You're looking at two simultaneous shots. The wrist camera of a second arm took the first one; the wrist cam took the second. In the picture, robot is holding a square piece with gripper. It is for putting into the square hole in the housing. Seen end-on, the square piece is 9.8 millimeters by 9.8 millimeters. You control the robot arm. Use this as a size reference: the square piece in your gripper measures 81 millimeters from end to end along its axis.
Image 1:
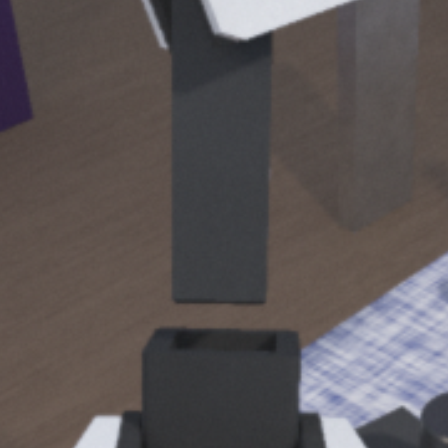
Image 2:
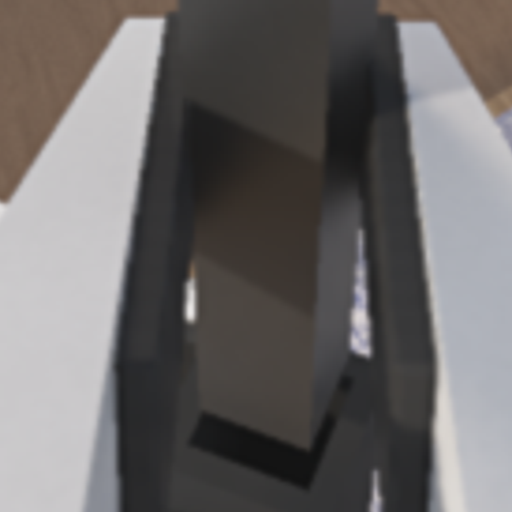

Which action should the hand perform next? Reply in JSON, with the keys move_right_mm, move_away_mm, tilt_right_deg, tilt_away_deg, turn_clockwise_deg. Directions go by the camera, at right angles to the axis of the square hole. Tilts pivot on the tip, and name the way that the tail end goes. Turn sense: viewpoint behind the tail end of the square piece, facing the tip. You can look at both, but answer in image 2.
{"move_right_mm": -0.3, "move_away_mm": -0.4, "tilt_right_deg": 0, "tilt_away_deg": 0, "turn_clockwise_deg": 0}

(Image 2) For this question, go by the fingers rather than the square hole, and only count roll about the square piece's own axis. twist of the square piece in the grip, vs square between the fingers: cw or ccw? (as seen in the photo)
cw

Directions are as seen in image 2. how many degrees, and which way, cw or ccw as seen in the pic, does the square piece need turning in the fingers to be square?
21° ccw

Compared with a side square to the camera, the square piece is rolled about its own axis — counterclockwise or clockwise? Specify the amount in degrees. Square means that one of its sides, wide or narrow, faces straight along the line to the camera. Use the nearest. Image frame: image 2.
Clockwise, 21°
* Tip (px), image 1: (221, 298)
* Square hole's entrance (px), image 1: (224, 341)
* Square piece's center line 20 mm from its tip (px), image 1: (223, 105)
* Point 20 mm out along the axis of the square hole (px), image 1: (227, 151)
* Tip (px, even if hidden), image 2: (276, 381)
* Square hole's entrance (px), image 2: (272, 411)
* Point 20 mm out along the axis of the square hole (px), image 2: (273, 290)
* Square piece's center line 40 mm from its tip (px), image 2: (280, 92)
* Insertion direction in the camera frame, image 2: [-0.01, 0.66, 0.75]
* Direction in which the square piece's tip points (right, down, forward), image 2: [-0.01, 0.66, 0.75]
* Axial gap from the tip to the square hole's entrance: 4.6 mm
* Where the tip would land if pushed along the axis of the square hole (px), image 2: (275, 407)
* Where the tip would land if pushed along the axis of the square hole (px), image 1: (220, 340)
